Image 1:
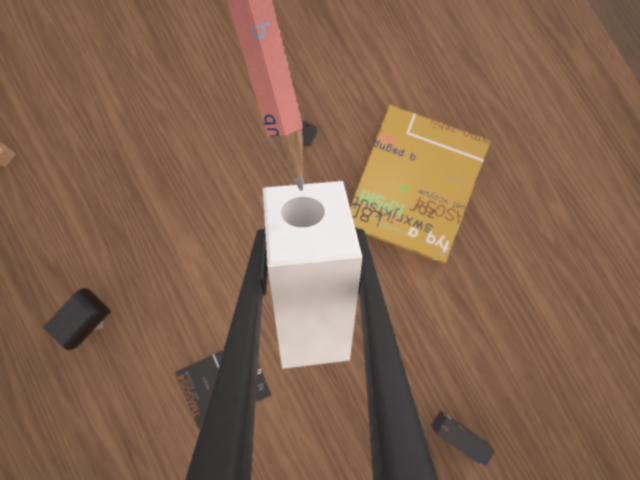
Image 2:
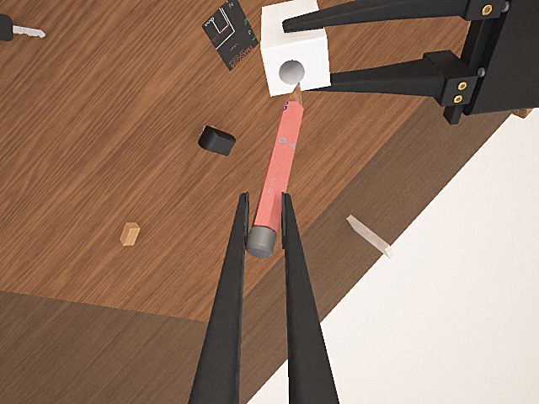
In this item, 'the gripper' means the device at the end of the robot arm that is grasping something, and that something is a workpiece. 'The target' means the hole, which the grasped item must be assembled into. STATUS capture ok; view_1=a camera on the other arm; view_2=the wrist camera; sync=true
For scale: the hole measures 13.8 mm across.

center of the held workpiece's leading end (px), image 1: [301, 190]
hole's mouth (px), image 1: [302, 211]
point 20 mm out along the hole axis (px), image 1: [300, 159]
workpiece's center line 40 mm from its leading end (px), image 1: [260, 39]
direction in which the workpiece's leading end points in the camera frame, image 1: [0.21, 0.80, 0.56]
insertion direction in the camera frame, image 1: [0.00, 0.67, 0.74]
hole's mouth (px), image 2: [291, 72]
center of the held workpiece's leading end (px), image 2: [299, 82]
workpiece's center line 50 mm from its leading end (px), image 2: [280, 160]
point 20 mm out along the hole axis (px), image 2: [293, 91]
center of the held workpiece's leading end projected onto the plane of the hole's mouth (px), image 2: [297, 72]
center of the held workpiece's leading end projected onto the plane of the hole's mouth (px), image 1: [302, 218]

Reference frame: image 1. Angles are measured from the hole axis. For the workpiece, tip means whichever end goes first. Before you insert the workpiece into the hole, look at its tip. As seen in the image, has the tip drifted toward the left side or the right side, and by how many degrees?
The right side, 11.6 degrees

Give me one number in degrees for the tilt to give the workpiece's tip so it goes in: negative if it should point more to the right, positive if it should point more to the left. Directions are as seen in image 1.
+11.6°

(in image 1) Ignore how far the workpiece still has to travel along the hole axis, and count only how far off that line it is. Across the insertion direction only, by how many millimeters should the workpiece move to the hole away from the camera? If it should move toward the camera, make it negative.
+3.2 mm

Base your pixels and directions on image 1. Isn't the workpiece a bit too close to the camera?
Yes

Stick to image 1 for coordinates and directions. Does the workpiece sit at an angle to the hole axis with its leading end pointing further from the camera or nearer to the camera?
nearer

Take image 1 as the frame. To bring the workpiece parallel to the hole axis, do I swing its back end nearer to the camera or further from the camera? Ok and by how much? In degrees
nearer, 13.7°

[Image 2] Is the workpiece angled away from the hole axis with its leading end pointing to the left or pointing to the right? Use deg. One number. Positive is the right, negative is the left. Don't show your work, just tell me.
13.9
